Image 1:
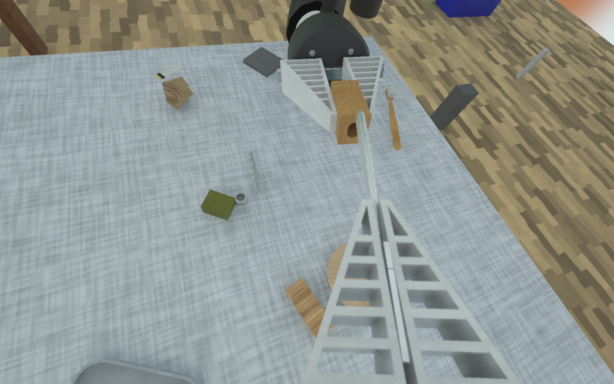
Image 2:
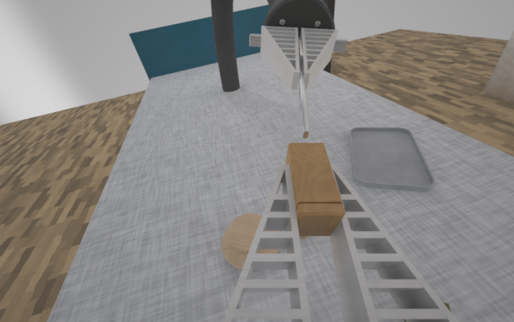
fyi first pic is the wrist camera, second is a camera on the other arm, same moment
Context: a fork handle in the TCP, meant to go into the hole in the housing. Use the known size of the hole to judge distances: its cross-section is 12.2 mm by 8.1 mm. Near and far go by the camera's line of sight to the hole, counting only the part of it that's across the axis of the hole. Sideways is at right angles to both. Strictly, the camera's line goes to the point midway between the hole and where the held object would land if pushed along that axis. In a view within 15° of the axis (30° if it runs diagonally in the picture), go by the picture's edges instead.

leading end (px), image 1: (359, 113)
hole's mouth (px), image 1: (353, 130)
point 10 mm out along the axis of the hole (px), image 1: (356, 140)
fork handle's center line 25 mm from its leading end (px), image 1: (364, 143)
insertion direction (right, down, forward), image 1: [-0.08, -0.79, 0.61]
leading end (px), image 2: (305, 134)
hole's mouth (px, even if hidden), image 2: (302, 157)
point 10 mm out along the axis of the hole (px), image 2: (300, 145)
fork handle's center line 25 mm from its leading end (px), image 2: (303, 109)
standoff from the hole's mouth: 3 mm
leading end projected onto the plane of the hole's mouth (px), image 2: (306, 138)
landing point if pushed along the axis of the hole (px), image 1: (358, 110)
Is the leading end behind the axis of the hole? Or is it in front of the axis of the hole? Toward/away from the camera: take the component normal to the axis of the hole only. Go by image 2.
in front
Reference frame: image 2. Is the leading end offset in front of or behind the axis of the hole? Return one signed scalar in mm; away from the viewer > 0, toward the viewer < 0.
-14
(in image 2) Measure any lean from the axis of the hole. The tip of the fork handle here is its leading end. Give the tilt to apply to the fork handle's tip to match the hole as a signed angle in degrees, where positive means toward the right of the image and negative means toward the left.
+5°
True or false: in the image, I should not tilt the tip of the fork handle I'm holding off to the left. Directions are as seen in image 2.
True
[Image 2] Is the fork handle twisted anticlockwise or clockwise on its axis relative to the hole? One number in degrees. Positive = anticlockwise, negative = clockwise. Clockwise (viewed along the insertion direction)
+1
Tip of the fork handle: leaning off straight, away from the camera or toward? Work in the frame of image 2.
Toward
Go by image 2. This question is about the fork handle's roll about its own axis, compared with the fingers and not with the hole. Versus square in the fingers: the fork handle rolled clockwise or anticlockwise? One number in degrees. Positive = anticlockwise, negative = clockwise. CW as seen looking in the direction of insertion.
0
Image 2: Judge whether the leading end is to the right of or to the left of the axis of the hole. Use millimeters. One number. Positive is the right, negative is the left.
+4
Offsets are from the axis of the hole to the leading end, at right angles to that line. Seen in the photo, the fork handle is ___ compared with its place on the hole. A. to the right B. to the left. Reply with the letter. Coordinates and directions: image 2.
A
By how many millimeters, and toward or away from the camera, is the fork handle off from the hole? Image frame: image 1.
13 mm toward the camera.
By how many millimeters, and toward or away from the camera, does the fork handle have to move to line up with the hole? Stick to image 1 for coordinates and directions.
13 mm away from the camera.
